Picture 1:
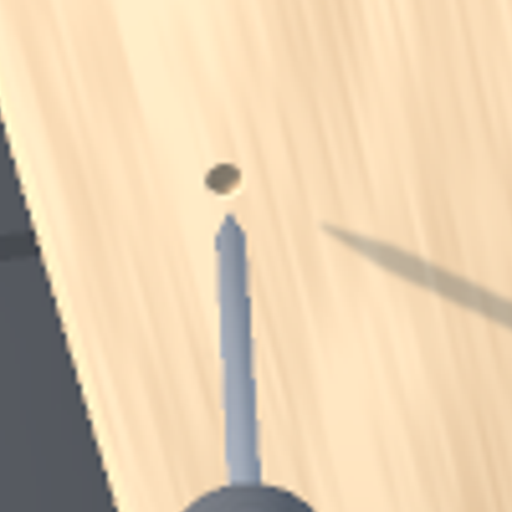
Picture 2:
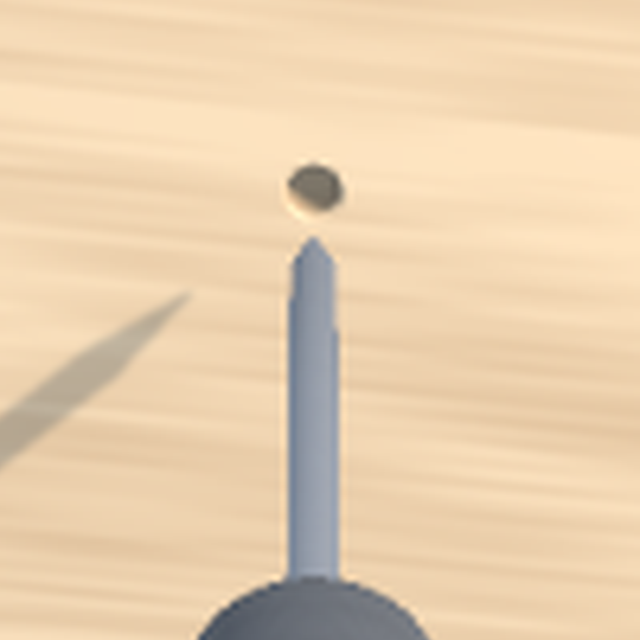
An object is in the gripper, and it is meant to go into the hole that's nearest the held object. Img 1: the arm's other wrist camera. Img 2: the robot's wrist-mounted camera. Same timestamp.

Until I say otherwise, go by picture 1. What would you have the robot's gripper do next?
It's lined up and straight, so push it straight in.
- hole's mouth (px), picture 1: [225, 181]
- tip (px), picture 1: [229, 214]
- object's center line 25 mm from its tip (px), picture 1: [242, 457]
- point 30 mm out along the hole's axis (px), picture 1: [241, 470]
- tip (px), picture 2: [313, 238]
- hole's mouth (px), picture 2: [313, 192]
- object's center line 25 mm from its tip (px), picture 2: [313, 563]
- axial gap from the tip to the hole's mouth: 4 mm
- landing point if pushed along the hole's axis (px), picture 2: [313, 196]
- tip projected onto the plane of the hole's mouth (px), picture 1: [227, 180]
